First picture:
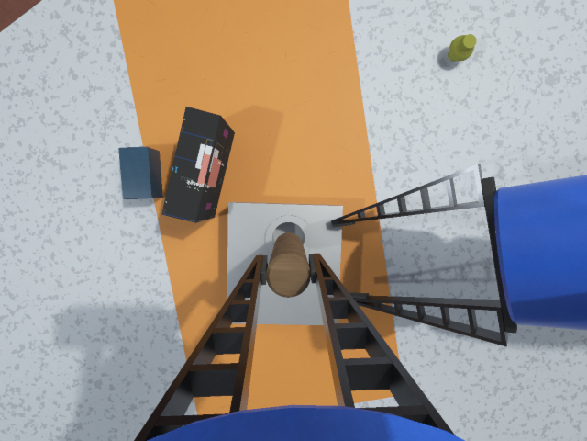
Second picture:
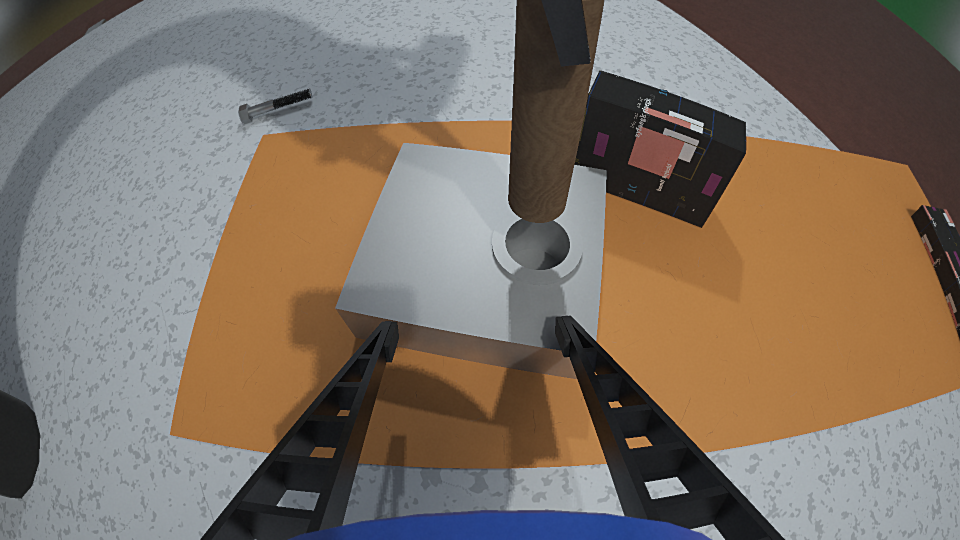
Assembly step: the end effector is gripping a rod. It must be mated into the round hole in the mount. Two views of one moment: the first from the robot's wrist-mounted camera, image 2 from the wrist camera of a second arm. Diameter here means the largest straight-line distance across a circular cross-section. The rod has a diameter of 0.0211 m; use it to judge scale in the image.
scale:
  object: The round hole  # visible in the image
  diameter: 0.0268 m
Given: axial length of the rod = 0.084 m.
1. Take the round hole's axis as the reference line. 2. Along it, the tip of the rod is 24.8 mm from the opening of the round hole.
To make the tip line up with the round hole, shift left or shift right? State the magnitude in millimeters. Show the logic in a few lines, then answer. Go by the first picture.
Tip at (288, 246), round hole at (288, 238)
Gap along the axis ≈ 24.8 mm
Pushed straight in, it lands at (288, 241)
Its miss has a component of 0.0 px left
Scale that way ≈ 1.22 px/mm
Offset = 0.0 / 1.22 = 0.0 mm
=> 0.0 mm
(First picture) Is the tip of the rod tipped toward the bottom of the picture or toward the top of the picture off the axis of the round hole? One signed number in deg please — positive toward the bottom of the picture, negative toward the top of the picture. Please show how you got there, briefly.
Tip at (288, 246)
50 mm back along its center line: (288, 260)
If it were straight, that would be at (289, 260)
The difference has a component of 0.0 px toward the bottom of the picture
At about 1.72 px/mm, that's 0.0 / 1.72 = 0.0 mm
Its rear end leans asin(0.0 / 50) = 0° that way
=> 0
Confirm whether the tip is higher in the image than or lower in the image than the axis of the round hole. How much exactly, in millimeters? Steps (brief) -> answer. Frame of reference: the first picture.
Tip at (288, 246), round hole at (288, 238)
Gap along the axis ≈ 24.8 mm
Pushed straight in, it lands at (288, 241)
Its miss has a component of 3.1 px toward the bottom of the picture
Scale that way ≈ 1.21 px/mm
Offset = 3.1 / 1.21 = 2.6 mm
=> Lower, 2.6 mm
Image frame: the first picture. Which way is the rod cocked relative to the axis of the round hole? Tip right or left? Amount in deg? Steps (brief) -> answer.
Tip at (288, 246)
50 mm back along its center line: (288, 260)
If it were straight, that would be at (289, 260)
The difference has a component of 0.8 px left
At about 1.74 px/mm, that's 0.8 / 1.74 = 0.5 mm
Its rear end leans asin(0.5 / 50) = 1° that way, so its tip points right
=> Right, 1°
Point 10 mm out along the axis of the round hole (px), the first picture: (288, 240)
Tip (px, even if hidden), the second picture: (536, 202)
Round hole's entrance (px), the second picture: (537, 242)
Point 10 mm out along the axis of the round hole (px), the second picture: (540, 227)
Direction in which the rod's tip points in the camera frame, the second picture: [0.01, 0.52, 0.86]
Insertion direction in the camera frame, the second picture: [0.01, 0.51, 0.86]
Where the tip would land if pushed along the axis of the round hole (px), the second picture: (531, 241)
